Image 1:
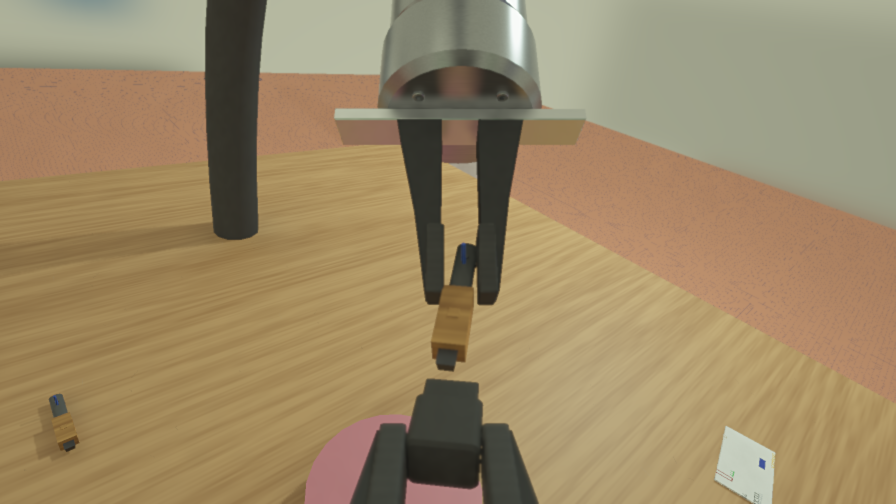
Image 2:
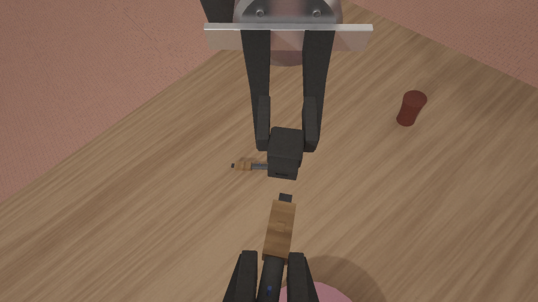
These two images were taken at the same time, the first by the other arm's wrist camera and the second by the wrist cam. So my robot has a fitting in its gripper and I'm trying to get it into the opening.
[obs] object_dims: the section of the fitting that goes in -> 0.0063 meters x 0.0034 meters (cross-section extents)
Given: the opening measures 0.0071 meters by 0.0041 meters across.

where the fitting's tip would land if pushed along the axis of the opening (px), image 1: (441, 391)
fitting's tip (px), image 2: (285, 195)
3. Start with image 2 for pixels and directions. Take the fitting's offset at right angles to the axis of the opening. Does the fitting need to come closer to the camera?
No.
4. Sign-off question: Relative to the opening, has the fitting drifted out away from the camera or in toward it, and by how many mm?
In toward the camera, 1 mm
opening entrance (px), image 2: (282, 175)
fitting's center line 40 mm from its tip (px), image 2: (270, 282)
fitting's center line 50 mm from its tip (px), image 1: (465, 260)
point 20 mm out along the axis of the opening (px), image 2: (276, 214)
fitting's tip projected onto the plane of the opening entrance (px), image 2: (288, 175)
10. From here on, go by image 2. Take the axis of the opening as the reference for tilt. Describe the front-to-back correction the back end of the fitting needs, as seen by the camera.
Leaning away from the camera
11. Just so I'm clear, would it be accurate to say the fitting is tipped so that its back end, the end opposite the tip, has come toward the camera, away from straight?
Yes
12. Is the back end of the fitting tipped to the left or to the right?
left
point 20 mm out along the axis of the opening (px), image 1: (458, 353)
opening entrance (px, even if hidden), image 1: (452, 396)
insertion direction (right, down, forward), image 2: [0.15, -0.91, 0.40]
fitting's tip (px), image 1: (445, 367)
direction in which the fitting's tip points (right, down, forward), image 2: [0.19, -0.75, 0.63]
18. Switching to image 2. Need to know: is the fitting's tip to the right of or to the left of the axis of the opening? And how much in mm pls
right, 3 mm
